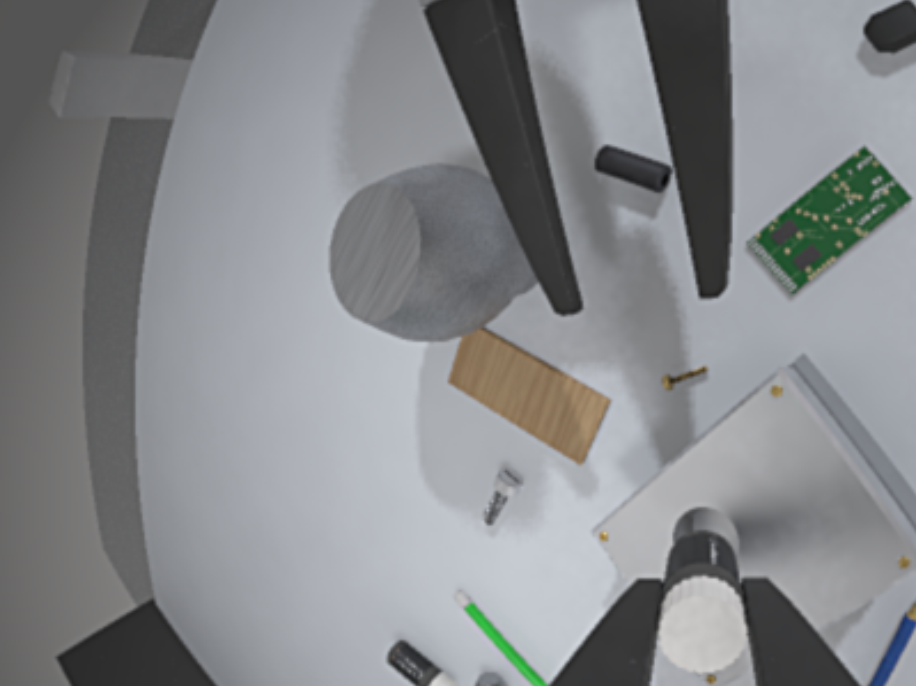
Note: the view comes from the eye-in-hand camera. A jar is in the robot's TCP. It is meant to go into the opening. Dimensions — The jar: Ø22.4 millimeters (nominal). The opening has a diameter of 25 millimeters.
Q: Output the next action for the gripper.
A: Tilt the jar's back end 22° to the left, pivoting on its leading end. Move the jar 4.6 mm to the left and 1.9 mm toward the top of the picture. Then push it straight in.
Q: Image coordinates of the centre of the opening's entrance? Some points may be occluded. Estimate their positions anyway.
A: (705, 541)
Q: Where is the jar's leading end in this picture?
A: (701, 561)
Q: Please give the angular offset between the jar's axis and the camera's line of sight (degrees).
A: 20°
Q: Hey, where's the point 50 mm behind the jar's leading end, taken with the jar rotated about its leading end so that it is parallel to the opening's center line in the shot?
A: (627, 621)
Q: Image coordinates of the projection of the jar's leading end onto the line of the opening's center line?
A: (688, 553)
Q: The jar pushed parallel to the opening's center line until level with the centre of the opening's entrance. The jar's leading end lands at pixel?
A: (717, 548)
